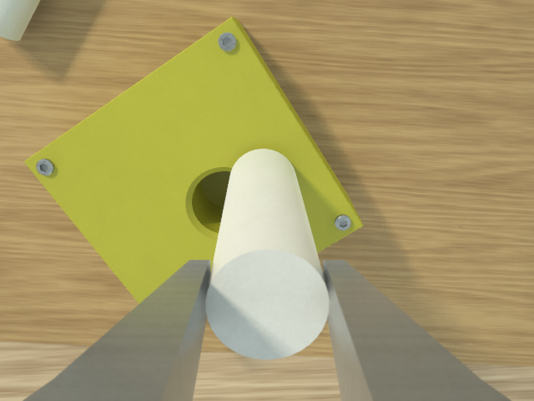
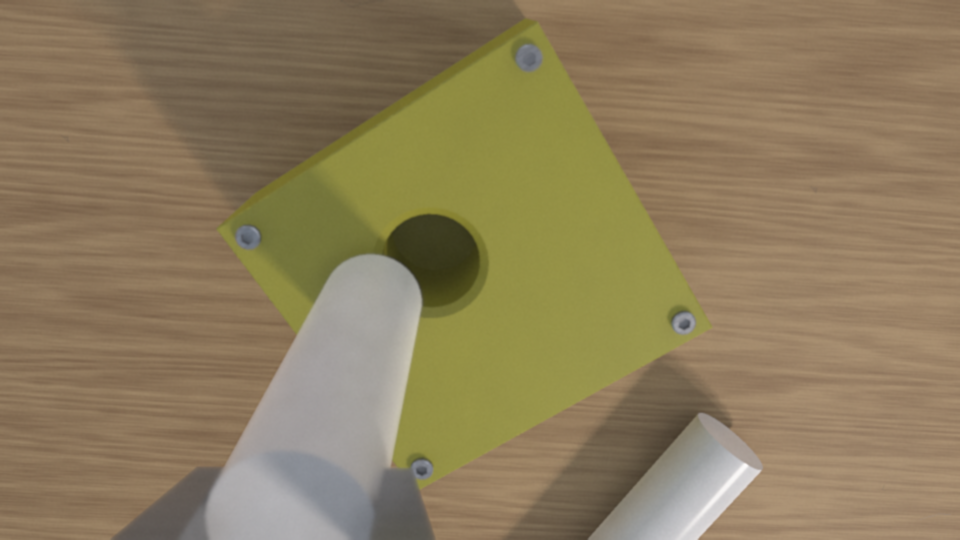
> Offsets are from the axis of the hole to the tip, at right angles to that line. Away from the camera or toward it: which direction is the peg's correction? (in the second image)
Toward the camera.

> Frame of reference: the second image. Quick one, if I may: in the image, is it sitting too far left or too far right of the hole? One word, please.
left

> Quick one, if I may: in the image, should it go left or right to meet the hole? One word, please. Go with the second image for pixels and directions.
right

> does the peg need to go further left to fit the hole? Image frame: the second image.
no
